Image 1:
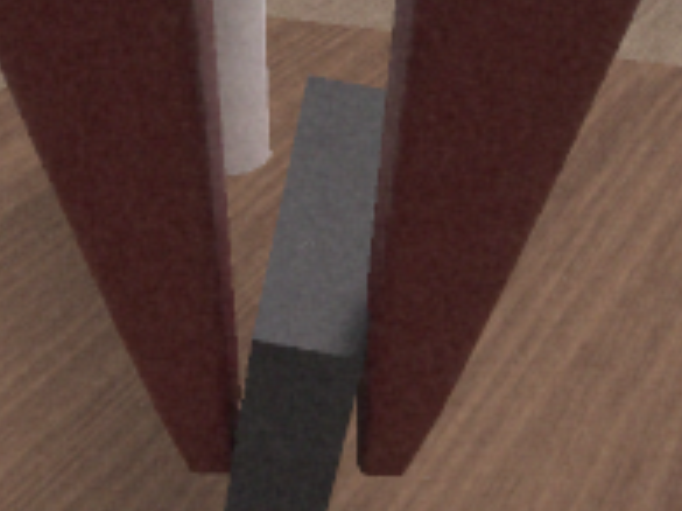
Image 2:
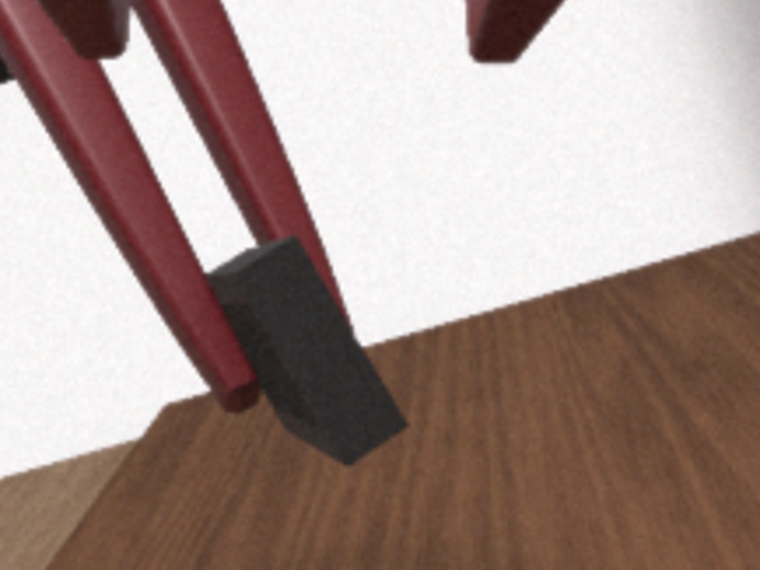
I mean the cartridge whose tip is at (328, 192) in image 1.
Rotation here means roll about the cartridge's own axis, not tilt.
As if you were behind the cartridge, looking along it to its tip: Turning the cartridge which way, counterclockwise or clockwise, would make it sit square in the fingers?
counterclockwise
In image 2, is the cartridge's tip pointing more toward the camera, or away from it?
toward
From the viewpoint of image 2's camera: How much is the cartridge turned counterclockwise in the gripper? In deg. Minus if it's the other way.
8.2
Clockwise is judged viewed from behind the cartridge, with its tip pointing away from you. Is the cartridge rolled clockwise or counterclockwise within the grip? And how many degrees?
clockwise, 8.2°
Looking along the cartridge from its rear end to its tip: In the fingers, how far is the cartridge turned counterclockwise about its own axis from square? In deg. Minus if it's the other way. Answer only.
-8.2
